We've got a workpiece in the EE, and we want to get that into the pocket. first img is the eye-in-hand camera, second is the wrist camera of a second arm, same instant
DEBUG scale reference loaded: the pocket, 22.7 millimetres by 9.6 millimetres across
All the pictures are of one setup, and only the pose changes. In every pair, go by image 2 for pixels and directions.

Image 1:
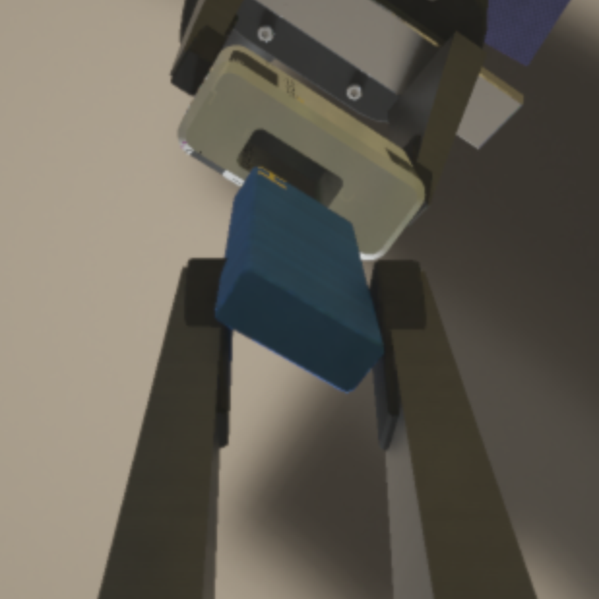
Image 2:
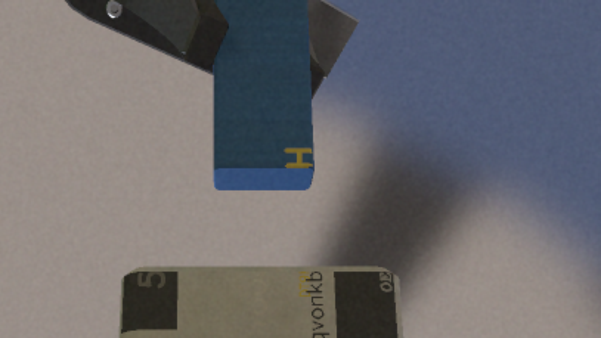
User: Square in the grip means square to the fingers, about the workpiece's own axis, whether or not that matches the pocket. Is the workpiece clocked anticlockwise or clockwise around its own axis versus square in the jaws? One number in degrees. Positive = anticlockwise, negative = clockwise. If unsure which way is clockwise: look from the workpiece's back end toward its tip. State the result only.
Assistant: -31.6
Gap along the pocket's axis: 27 mm

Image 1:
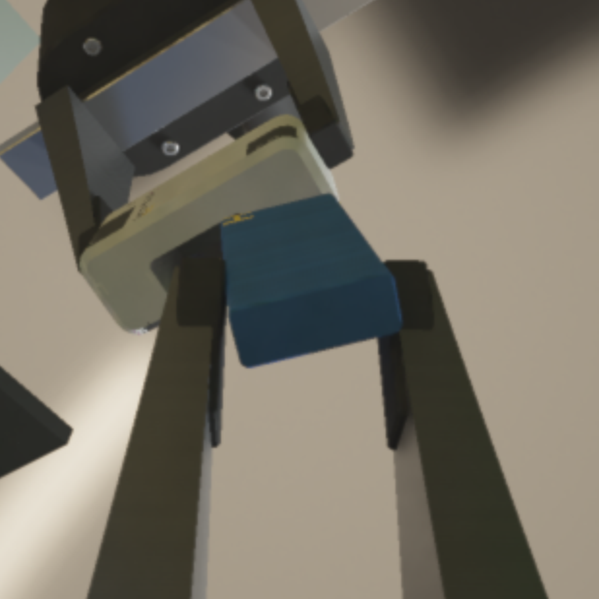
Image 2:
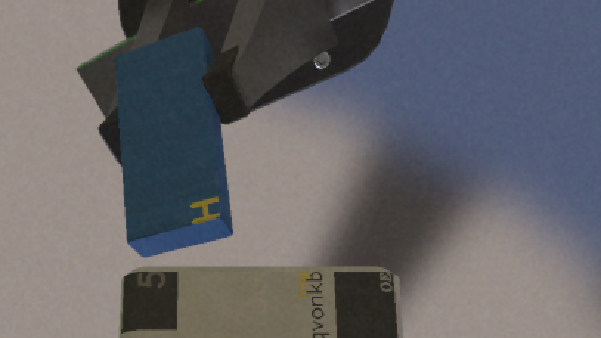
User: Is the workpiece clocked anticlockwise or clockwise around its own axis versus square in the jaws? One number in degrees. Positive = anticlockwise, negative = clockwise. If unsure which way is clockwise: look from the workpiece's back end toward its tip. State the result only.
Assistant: 13.7
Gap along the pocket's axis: 12 mm

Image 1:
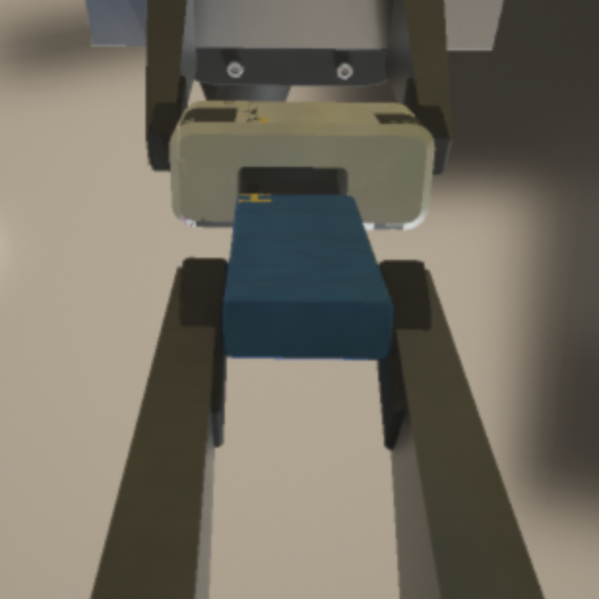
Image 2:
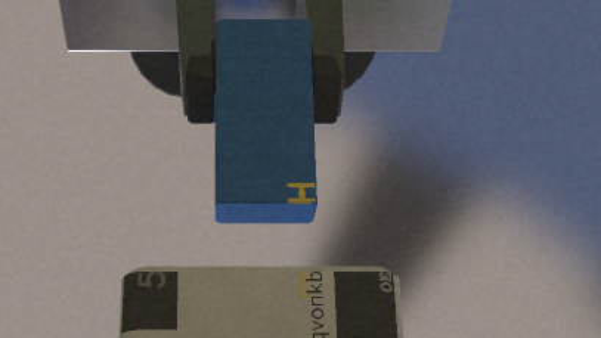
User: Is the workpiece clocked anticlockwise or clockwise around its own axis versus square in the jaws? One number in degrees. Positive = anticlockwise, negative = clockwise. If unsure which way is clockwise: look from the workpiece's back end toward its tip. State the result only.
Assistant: 0.0
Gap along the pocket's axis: 18 mm

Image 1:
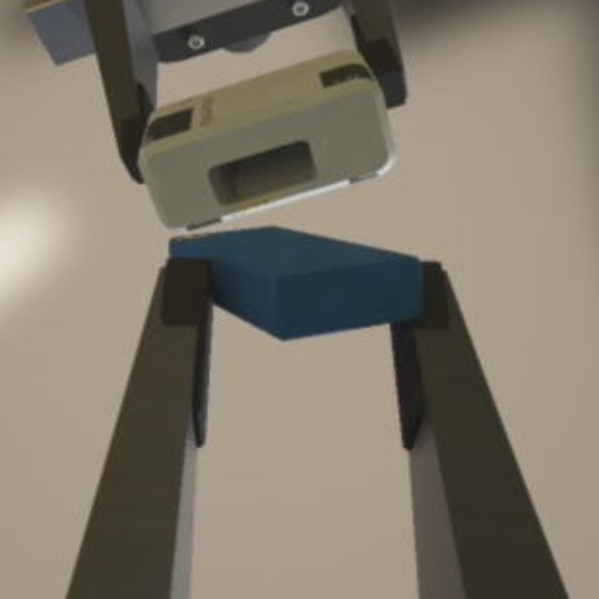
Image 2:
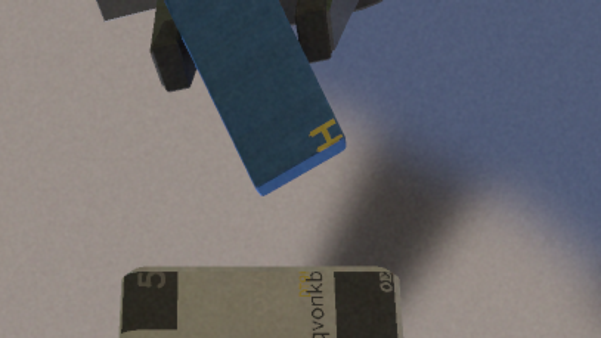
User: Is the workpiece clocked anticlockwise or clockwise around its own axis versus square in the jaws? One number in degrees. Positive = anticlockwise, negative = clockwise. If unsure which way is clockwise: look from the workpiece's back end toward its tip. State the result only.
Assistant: 4.5
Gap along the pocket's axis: 30 mm
